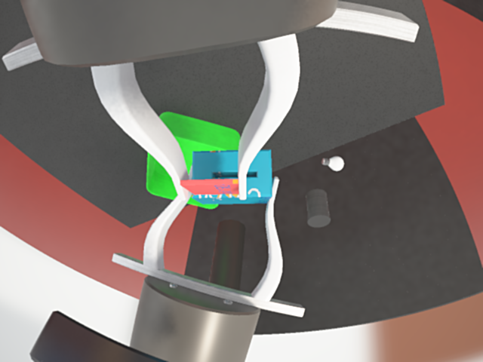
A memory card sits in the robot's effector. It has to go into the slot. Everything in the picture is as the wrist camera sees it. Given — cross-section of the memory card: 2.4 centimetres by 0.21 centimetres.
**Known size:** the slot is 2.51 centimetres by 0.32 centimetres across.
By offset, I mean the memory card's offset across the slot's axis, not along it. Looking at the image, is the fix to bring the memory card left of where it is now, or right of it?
The fix is to bring it right.
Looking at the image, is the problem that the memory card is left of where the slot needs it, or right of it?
It's left of it.
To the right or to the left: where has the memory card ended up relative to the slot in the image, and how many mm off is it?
To the left, 9 mm
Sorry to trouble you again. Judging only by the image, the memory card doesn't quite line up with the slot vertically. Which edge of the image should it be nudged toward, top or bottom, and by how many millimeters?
Top, 11 mm
